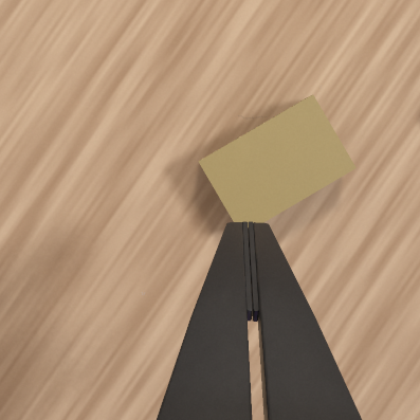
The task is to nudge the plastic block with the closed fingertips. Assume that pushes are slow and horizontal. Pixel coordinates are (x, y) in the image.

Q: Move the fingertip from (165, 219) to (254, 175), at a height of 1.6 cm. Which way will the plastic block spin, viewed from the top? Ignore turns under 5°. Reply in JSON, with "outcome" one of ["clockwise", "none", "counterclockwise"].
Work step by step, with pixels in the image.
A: In the image, it goes mostly right.
The center of mass is at (274, 163).
The push's line passes through the center of mass.
Pushing right, through the center of mass, slides it with almost no turn.
Answer: {"outcome": "none"}
